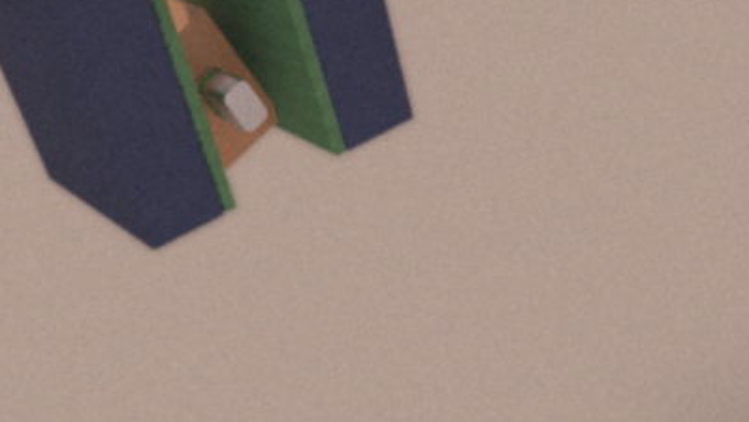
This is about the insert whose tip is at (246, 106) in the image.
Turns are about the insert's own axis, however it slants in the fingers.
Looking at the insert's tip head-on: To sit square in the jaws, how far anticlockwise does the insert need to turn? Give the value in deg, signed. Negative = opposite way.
-18
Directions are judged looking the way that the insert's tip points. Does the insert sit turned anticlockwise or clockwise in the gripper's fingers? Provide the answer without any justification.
clockwise
